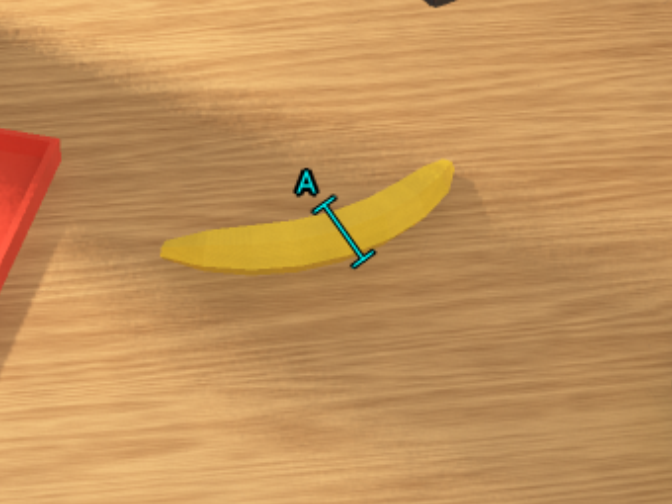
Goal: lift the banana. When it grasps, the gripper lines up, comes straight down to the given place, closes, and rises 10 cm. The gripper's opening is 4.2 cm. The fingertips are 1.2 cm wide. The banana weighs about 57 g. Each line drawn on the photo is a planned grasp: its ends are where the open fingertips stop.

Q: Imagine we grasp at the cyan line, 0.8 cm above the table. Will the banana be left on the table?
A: No
